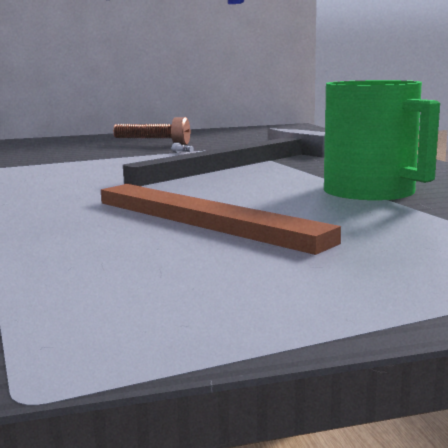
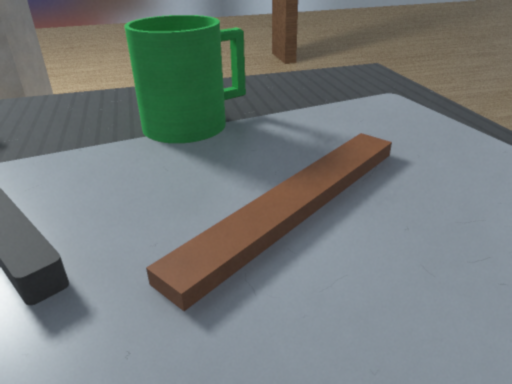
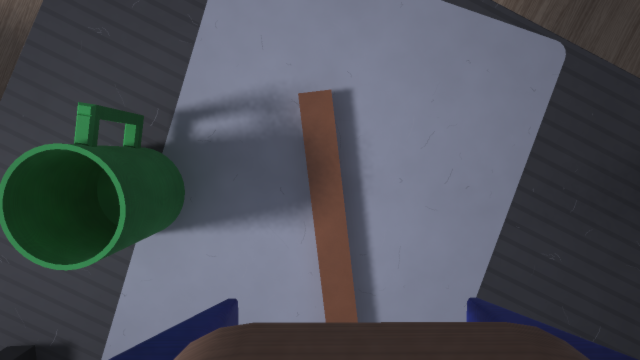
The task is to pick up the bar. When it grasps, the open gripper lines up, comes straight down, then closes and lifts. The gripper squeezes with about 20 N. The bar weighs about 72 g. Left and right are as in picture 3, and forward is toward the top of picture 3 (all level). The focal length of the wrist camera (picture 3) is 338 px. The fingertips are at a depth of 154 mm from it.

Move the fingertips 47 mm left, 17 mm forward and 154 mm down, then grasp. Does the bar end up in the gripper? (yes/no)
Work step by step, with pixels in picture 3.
Open fingertips: [226, 215] and [341, 215]
Their height above the table: 5 mm
Way in: a finger hits the bar at [341, 210].
Answer: no

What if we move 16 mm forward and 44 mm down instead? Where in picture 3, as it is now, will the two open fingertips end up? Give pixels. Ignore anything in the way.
[255, 251] and [434, 251]

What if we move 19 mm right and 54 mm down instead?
[289, 272] and [458, 272]
